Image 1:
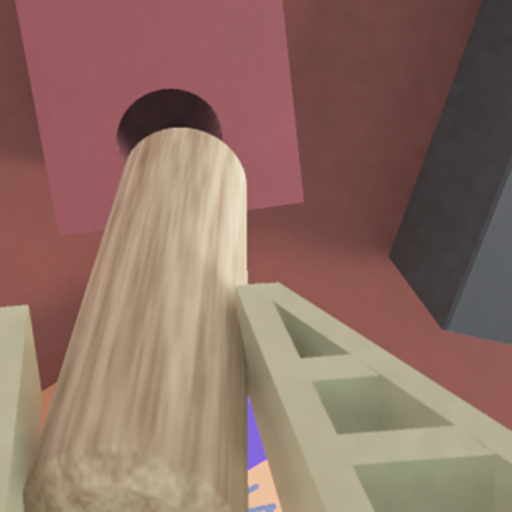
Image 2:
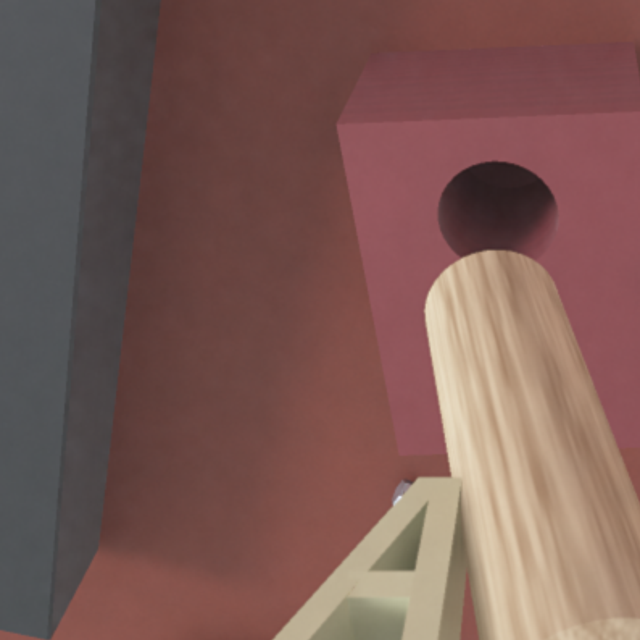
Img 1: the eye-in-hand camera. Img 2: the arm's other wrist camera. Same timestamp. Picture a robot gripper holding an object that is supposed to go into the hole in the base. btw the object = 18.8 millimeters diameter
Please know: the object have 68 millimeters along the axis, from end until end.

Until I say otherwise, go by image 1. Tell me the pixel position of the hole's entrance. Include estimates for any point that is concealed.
[169, 138]

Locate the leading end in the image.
[184, 178]

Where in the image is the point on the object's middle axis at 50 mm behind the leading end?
[150, 401]

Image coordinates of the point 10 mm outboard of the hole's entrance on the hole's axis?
[176, 160]

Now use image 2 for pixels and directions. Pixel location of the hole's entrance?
[498, 217]

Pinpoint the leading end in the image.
[490, 302]

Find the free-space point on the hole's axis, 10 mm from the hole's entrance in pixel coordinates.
[494, 248]

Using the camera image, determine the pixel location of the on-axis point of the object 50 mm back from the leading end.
[560, 557]

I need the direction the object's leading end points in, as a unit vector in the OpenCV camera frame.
[-0.20, -0.57, 0.80]

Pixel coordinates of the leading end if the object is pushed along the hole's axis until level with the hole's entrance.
[499, 229]

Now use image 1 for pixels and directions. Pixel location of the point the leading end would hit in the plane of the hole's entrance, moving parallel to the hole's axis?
[167, 127]

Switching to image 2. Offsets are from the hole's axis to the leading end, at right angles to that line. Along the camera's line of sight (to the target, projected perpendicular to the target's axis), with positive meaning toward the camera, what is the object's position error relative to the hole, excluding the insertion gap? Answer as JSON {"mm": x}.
{"mm": -2.1}

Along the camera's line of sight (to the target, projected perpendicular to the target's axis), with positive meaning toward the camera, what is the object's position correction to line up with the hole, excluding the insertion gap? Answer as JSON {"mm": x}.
{"mm": 2.1}

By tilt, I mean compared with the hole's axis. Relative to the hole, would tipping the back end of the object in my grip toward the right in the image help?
No

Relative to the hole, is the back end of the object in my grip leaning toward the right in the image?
Yes

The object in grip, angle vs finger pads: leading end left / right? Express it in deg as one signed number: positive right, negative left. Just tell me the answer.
-11.7

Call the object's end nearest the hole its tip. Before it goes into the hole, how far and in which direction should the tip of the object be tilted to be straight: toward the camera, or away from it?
2.4° toward the camera

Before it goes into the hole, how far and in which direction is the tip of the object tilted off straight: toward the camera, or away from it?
2.4° away from the camera

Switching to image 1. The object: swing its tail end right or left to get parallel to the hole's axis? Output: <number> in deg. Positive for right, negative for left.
11.6

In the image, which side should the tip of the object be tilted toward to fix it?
Left
